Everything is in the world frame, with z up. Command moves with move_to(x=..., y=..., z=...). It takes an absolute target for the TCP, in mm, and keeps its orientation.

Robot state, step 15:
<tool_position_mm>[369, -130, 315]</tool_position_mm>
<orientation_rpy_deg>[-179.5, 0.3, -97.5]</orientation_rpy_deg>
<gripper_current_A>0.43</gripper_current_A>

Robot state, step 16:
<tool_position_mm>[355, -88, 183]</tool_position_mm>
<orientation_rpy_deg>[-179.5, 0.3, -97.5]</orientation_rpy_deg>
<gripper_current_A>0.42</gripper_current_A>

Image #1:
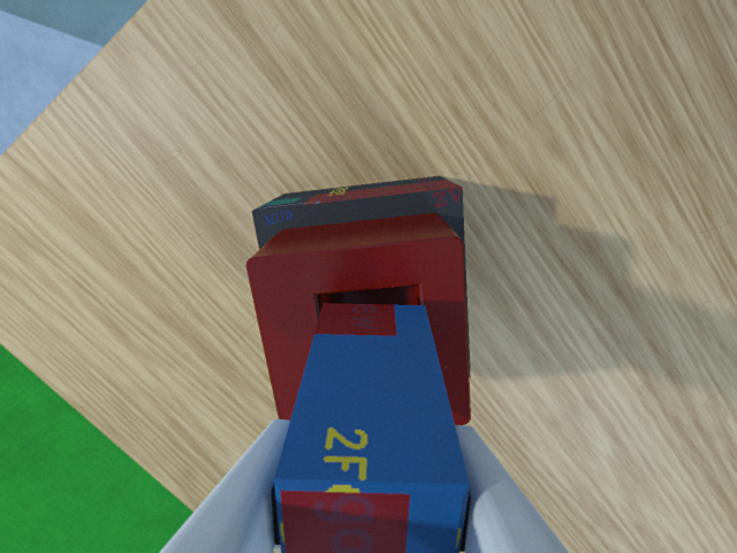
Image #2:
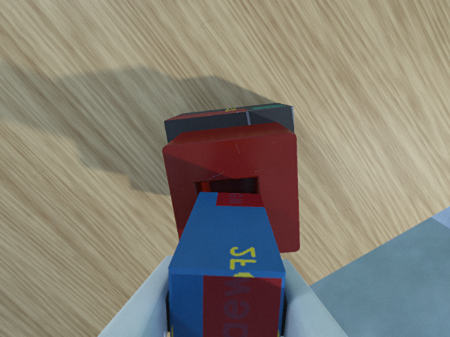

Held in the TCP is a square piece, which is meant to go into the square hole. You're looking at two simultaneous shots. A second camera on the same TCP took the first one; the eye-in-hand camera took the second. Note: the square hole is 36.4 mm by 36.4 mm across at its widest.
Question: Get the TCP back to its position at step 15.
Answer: move_to(x=369, y=-130, z=315)
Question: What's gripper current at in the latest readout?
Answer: 0.42 A
